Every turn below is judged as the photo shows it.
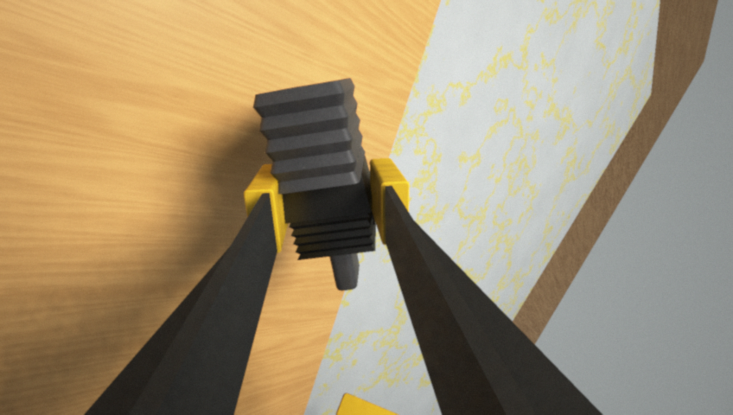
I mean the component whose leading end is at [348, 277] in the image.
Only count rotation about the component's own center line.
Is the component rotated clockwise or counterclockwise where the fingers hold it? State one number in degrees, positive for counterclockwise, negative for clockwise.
-8.1
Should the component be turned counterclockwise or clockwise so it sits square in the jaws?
Counterclockwise
